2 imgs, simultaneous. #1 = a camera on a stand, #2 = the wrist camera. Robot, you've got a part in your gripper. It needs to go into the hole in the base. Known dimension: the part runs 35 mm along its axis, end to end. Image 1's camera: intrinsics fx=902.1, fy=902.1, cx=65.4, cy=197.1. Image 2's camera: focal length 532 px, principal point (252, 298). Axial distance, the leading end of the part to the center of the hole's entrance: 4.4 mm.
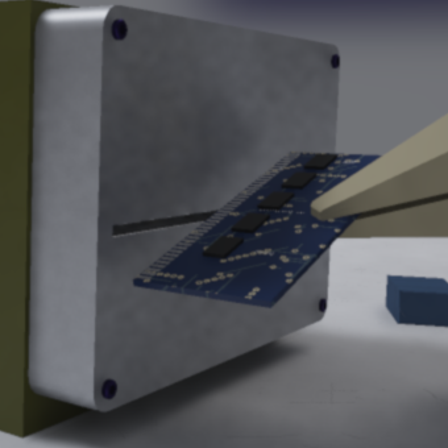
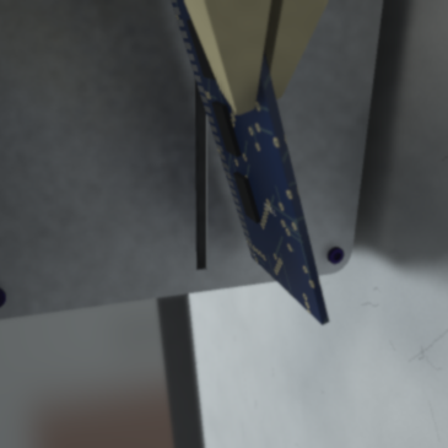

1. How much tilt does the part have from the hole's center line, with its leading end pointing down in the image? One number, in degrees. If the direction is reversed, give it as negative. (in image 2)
-1.5

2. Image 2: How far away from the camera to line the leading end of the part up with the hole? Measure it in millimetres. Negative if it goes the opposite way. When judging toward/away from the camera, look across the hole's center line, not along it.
2

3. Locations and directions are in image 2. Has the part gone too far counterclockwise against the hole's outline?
Yes

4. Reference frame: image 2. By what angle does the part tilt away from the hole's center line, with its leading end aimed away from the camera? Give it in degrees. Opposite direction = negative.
0.3

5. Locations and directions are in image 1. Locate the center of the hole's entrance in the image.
(205, 216)

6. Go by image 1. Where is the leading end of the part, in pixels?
(221, 210)

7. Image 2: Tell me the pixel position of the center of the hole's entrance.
(200, 77)

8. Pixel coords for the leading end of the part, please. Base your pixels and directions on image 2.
(198, 76)

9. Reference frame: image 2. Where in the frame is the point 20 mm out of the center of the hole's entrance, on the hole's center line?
(236, 84)

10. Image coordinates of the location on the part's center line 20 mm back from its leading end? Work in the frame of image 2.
(234, 86)

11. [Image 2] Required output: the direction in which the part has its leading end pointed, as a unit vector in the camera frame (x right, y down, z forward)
[-0.38, -0.43, 0.82]

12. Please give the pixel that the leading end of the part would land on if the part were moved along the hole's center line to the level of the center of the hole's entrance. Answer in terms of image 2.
(191, 74)

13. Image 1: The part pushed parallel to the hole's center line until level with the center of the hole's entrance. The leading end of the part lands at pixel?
(206, 209)

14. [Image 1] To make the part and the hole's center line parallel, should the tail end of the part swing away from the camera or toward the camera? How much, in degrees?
1.5 degrees away
